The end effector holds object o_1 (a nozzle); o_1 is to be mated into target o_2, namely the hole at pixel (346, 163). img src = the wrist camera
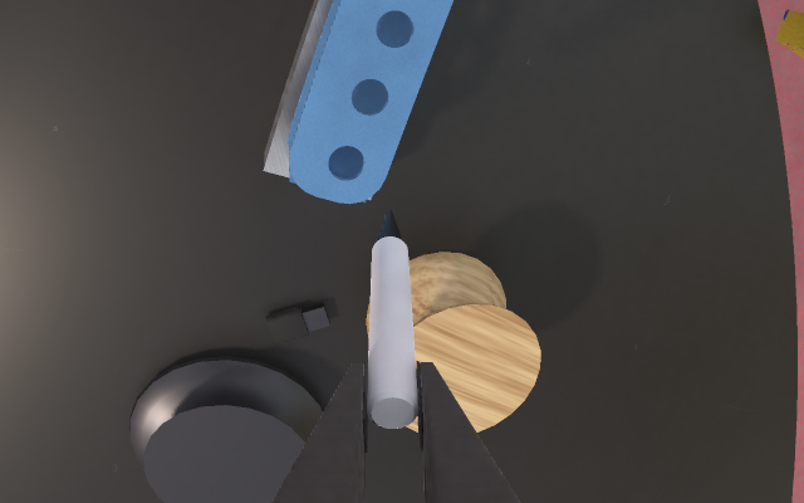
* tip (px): (389, 212)
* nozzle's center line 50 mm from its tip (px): (390, 289)
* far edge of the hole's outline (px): (353, 179)
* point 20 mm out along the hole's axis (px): (352, 180)
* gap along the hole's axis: 23.1 mm
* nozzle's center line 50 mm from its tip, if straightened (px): (419, 280)
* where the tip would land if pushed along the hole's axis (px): (379, 189)
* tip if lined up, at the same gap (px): (353, 183)
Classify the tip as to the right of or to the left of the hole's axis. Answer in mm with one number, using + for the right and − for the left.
7.7
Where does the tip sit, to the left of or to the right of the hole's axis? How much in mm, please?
right, 7.7 mm
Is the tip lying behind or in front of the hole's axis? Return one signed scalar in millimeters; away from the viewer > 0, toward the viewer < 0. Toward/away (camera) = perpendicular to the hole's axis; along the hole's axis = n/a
14.4
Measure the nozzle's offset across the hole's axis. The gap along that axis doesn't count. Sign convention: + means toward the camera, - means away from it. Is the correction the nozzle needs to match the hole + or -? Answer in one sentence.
The correction is +.
